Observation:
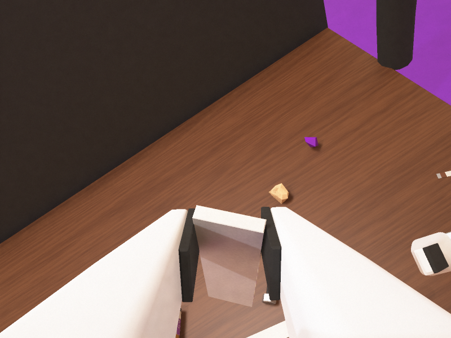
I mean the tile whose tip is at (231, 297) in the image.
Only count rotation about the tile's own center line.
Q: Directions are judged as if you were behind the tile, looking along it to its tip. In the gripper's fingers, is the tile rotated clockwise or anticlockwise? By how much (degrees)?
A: Clockwise, 14.6°
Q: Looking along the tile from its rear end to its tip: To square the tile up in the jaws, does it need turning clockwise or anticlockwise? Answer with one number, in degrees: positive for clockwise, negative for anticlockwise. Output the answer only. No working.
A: -14.6
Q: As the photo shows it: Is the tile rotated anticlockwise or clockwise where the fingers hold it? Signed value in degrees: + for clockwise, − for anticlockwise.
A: 14.6
